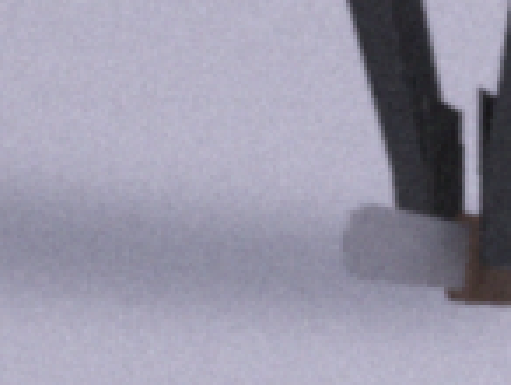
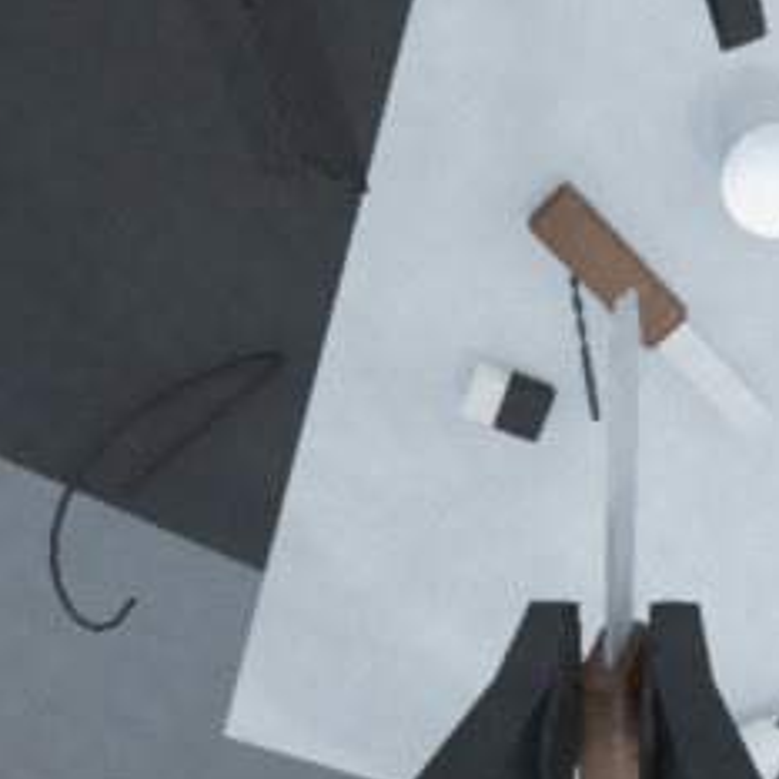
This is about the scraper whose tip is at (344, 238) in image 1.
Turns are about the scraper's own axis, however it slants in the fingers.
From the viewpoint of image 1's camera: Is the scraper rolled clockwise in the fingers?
Yes
